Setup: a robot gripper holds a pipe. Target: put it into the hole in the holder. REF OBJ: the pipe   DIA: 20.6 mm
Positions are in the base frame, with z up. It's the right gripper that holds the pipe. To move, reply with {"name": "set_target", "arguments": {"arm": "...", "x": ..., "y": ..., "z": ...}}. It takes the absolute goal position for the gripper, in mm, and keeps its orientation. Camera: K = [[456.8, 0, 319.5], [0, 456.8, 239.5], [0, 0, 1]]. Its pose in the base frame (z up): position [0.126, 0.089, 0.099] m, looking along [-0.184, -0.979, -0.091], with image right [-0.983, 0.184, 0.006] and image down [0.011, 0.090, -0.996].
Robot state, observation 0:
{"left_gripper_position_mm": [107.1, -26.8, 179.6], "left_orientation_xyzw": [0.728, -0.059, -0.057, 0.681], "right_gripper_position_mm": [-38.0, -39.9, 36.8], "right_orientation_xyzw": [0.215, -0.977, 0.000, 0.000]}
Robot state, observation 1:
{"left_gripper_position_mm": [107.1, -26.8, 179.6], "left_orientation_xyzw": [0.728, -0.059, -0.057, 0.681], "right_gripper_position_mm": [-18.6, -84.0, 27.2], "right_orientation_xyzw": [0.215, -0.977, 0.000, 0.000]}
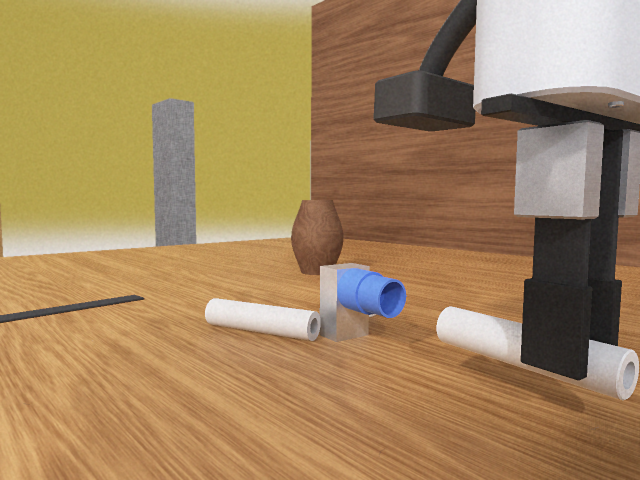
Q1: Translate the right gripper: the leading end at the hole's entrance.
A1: {"name": "set_target", "arguments": {"arm": "right", "x": 0.4, "y": -123.9, "z": 33.9}}
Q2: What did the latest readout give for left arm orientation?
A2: [0.728, -0.059, -0.057, 0.681]
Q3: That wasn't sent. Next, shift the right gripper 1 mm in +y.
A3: {"name": "set_target", "arguments": {"arm": "right", "x": -18.6, "y": -83.0, "z": 27.2}}
